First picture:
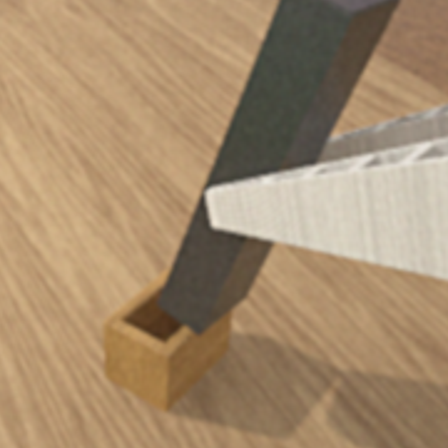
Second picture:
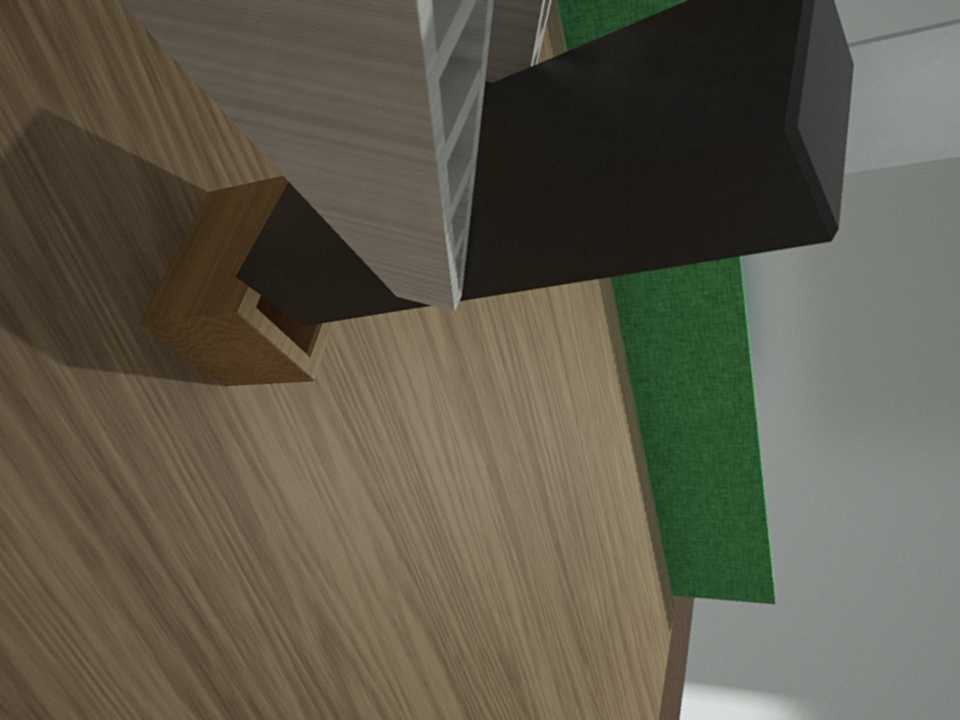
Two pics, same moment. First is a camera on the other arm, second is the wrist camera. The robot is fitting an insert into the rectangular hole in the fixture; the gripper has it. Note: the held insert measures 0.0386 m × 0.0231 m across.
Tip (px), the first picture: (201, 303)
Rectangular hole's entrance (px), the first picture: (169, 307)
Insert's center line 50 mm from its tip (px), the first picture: (243, 211)
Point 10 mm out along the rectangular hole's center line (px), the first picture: (170, 290)
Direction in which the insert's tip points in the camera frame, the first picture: [-0.23, 0.69, 0.68]
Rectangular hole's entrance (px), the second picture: (306, 277)
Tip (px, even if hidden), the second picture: (298, 246)
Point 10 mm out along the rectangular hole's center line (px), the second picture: (333, 273)
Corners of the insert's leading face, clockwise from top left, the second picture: (296, 172), (349, 220), (299, 320), (238, 276)
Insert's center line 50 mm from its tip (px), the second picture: (424, 209)
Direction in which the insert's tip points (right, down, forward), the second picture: [-0.76, 0.07, 0.65]
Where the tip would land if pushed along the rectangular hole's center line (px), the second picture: (272, 250)
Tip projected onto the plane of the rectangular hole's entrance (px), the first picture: (200, 318)
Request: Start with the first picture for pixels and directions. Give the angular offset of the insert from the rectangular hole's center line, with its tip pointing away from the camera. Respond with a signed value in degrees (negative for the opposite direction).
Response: 0.7
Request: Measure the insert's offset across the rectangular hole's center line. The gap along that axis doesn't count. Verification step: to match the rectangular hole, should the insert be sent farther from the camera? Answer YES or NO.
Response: YES
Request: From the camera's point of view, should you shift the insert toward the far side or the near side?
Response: The far side
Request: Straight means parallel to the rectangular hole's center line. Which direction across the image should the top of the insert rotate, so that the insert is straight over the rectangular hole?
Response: Left
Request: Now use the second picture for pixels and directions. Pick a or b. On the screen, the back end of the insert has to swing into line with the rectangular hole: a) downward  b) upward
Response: a
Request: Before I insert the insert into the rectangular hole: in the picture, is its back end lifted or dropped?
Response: Lifted
